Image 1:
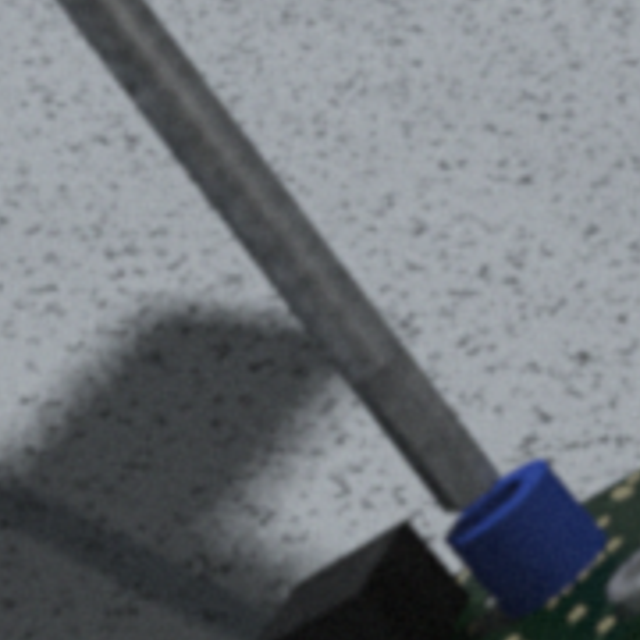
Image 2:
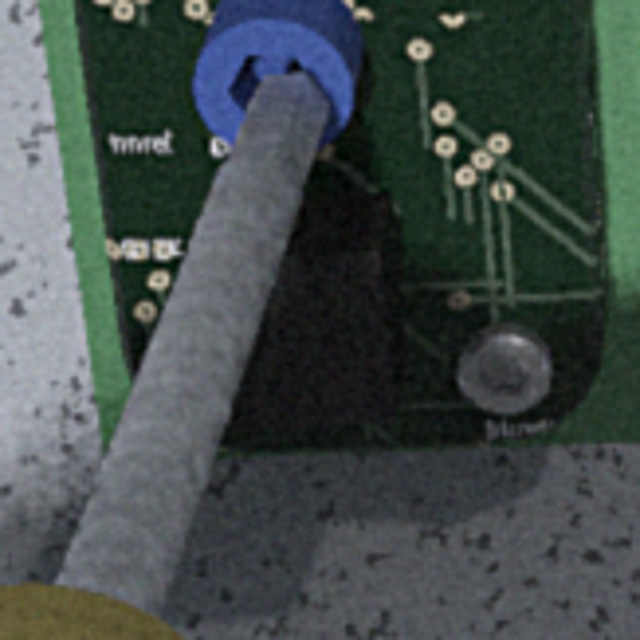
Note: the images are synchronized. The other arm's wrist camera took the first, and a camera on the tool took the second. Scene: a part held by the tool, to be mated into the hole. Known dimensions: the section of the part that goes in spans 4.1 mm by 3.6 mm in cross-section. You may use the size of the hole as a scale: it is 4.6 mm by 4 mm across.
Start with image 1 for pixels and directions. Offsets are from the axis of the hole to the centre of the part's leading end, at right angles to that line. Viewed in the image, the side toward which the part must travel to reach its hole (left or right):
Right

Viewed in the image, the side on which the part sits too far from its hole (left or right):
Left

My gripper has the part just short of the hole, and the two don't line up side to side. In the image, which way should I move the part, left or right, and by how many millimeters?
Right, 0.7 mm

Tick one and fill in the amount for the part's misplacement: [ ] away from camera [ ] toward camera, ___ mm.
Toward camera, 0.6 mm

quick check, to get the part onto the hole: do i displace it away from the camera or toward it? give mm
away from the camera, 0.6 mm

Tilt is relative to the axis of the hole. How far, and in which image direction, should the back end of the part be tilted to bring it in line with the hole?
3° to the left
